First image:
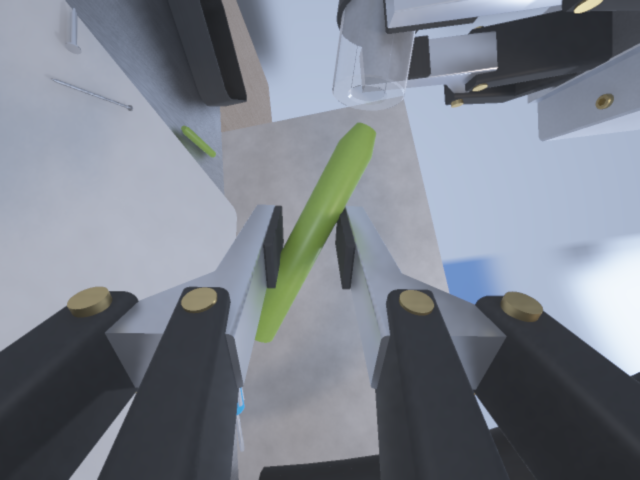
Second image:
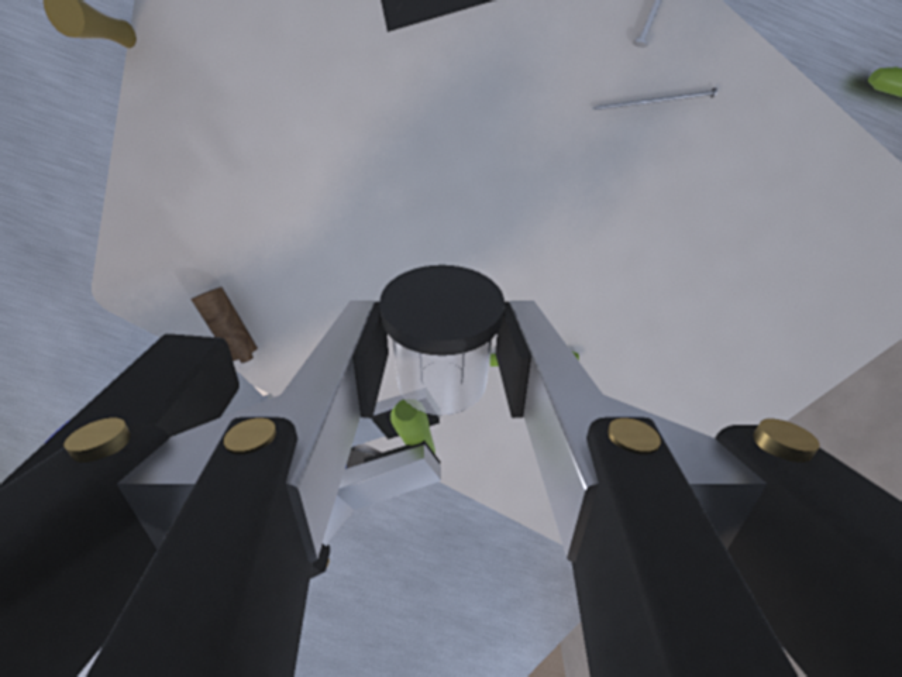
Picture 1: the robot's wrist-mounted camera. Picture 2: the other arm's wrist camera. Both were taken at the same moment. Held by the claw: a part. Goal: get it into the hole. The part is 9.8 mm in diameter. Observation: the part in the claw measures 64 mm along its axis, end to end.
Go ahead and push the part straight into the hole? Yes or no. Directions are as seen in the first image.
No. Tilt the part's back end 20 deg to the right, pivoting on its tip. Shift the part 1.1 mm to the left and 9.4 mm further from the camera. Then slide it straight in.

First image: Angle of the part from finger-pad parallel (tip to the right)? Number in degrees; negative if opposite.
27
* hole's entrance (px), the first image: (367, 95)
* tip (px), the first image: (366, 129)
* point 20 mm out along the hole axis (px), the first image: (356, 164)
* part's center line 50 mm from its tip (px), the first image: (279, 291)
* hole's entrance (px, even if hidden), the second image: (442, 379)
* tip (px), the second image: (405, 409)
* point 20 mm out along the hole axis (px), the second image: (442, 426)
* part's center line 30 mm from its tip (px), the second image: (416, 434)
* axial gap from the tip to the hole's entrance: 12.6 mm
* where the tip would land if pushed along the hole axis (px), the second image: (402, 378)
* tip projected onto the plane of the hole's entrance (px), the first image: (373, 78)
